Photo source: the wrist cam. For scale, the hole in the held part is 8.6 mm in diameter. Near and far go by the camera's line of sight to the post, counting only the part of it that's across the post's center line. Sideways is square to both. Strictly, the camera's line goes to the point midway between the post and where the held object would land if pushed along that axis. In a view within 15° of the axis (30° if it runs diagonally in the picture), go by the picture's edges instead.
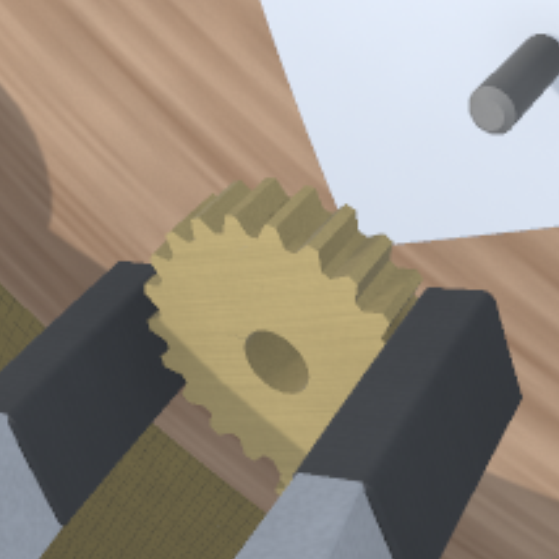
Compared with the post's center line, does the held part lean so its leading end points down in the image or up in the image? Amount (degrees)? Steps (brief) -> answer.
Leading end at [311, 319]
10 mm back along its center line: [272, 367]
If it were straight, that would be at [270, 367]
The difference has a component of 1.5 px down in the image
At about 9.02 px/mm, that's 1.5 / 9.02 = 0.2 mm
Its tail end leans asin(0.2 / 10) = 1° that way, so its leading end points up in the image
So: 1° up
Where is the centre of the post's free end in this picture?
[488, 114]
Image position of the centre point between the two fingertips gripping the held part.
[303, 330]
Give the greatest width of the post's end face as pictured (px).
35
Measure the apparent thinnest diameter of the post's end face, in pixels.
28
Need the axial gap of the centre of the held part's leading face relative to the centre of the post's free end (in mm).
56.4
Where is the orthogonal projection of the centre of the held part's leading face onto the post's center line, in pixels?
[308, 311]
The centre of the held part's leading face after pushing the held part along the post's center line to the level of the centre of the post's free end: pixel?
[490, 121]
